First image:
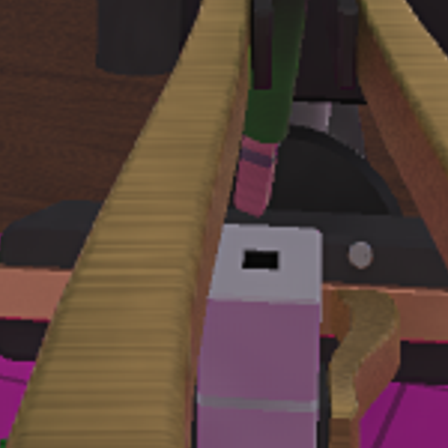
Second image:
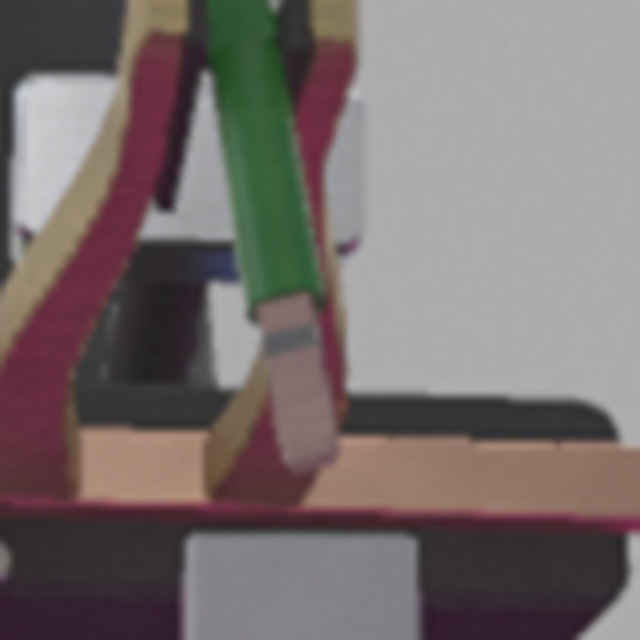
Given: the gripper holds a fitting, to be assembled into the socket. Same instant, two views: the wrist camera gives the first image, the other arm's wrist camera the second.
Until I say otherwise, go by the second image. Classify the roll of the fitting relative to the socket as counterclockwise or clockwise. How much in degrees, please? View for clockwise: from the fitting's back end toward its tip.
Unclear from this view: probably between 22° clockwise and 12° counterclockwise. A closer look or another angle would help.

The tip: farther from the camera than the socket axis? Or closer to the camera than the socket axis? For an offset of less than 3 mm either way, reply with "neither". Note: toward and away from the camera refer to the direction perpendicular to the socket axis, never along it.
neither

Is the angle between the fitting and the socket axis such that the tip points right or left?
right

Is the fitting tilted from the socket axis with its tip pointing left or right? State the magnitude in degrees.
right, 7°

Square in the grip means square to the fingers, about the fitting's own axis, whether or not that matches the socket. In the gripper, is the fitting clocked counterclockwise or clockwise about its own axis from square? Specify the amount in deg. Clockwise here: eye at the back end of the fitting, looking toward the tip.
Unclear from this view: probably between 41° clockwise and 7° clockwise. A closer look or another angle would help.

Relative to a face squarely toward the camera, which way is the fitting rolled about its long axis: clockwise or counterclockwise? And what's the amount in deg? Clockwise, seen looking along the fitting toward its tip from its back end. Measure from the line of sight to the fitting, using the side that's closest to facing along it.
Unclear from this view: probably between 38° clockwise and 7° counterclockwise. A closer look or another angle would help.

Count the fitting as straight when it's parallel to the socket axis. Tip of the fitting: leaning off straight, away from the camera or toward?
Toward

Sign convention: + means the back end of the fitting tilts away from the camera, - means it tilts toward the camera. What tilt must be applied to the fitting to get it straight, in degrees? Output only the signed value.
-11
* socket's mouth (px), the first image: [261, 259]
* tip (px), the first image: [250, 207]
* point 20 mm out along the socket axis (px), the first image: [263, 107]
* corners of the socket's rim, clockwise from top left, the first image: [245, 250], [278, 252], [277, 268], [243, 267]
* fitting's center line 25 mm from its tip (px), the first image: [276, 40]
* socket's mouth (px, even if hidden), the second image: [295, 565]
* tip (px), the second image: [312, 462]
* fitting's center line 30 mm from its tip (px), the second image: [252, 114]
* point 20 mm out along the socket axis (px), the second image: [289, 281]
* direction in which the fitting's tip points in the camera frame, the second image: [0.11, 0.84, -0.52]
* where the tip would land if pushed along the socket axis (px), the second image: [315, 566]
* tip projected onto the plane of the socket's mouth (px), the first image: [250, 260]

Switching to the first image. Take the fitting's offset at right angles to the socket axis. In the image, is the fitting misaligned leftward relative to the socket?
Yes

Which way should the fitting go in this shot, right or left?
It should go right.
